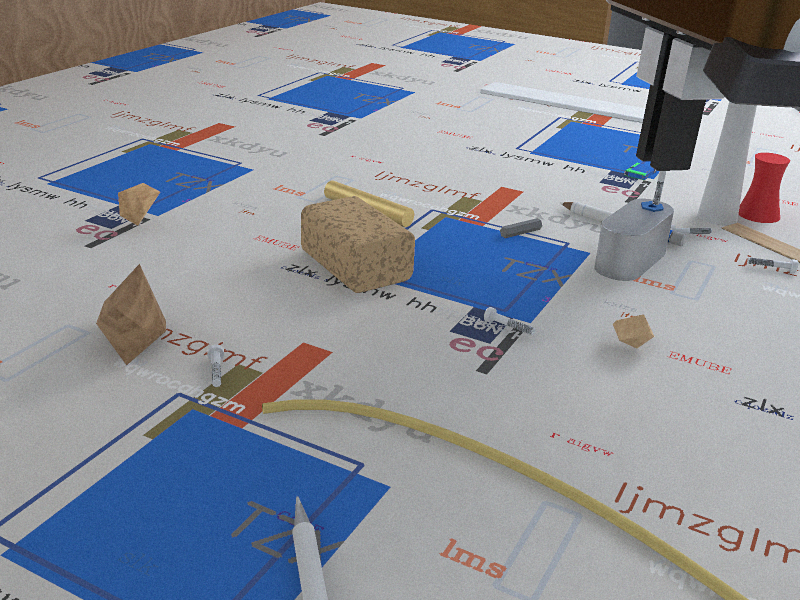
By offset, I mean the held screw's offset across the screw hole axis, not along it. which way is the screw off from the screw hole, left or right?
right

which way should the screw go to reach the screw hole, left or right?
left

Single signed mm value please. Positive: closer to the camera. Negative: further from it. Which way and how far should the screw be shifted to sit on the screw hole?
-5.4
